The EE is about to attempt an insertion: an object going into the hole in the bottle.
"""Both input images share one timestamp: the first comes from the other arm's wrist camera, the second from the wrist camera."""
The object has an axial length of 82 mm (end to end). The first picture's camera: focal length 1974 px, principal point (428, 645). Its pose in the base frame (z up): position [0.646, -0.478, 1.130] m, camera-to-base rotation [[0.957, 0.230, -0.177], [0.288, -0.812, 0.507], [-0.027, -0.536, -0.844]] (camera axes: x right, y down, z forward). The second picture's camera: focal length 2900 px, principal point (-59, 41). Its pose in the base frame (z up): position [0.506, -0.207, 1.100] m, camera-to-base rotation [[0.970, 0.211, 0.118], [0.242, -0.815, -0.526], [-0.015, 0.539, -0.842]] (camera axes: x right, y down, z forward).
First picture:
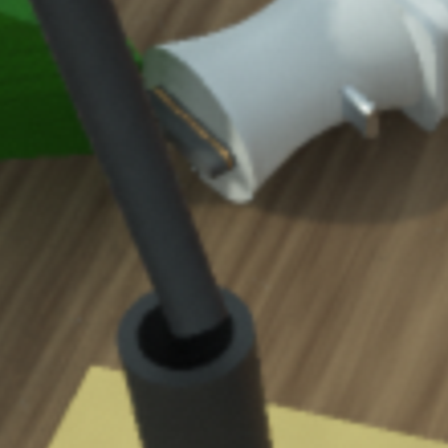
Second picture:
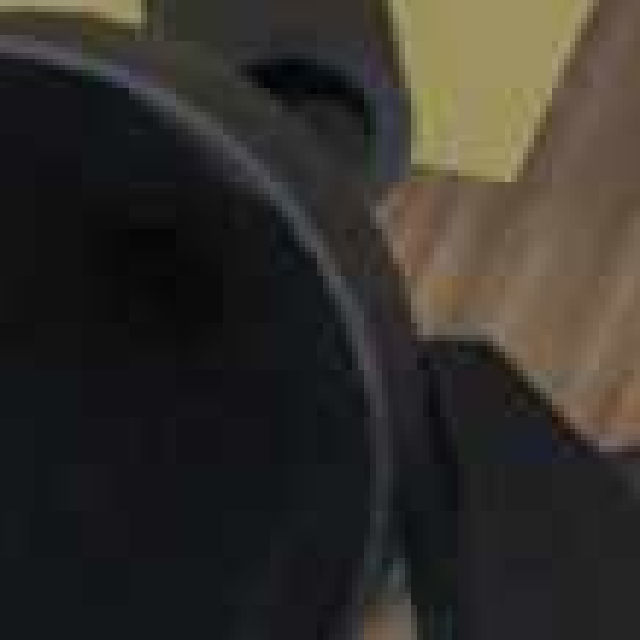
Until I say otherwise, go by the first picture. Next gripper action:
Tilt the object's back end 11° right and 28° closer to the camera, pivoting on its tip. Move the object 2.2 mm left. Then push it straight in.
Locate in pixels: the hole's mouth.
(185, 332)
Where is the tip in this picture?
(199, 322)
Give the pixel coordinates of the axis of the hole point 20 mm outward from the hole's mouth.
(165, 228)
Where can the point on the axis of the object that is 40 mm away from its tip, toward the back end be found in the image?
(85, 36)
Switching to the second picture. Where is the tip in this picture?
(317, 153)
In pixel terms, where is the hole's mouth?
(283, 137)
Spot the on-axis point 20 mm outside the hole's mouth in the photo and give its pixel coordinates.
(309, 307)
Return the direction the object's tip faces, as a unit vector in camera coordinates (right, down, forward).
[0.31, -0.12, 0.94]
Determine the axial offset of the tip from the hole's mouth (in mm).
2.1 mm
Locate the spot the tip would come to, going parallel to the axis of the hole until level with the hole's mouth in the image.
(314, 136)
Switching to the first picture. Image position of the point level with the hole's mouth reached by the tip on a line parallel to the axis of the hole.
(201, 332)
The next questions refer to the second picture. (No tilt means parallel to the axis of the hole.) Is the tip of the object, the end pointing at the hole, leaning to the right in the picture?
Yes
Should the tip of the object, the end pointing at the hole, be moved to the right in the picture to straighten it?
No
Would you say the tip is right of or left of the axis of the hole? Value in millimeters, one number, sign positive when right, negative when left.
2.2
